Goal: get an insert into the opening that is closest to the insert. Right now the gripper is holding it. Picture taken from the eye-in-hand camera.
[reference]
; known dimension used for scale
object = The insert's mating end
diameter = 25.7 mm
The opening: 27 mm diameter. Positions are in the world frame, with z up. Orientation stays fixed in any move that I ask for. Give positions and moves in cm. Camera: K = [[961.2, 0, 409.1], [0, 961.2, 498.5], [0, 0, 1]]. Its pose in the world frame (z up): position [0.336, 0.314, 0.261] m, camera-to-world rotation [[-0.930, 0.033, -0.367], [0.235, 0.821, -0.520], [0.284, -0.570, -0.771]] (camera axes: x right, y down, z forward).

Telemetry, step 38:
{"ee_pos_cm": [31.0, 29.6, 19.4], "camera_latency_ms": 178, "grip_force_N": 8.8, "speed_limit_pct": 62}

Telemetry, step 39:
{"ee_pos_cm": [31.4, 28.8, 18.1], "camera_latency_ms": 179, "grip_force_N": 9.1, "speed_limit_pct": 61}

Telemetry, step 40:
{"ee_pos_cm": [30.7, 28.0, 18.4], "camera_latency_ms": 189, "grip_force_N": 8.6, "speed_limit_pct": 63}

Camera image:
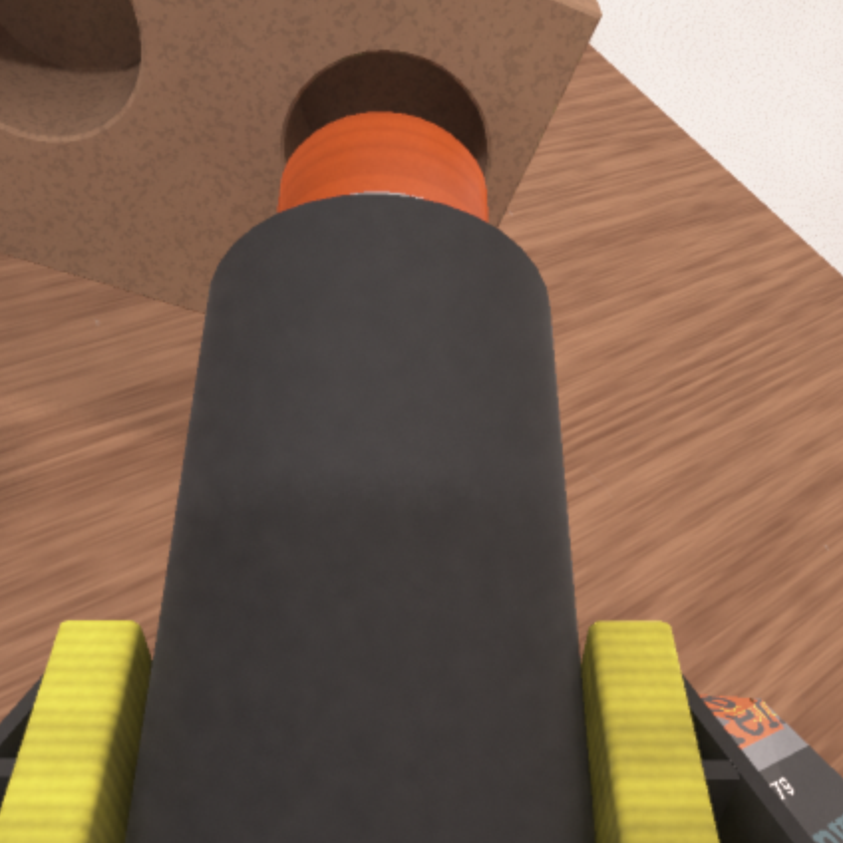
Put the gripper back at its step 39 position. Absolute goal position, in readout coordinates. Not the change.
[31.4, 28.8, 18.1]

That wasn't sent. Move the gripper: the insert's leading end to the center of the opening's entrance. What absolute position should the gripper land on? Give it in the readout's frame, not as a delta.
[30.4, 27.0, 18.2]
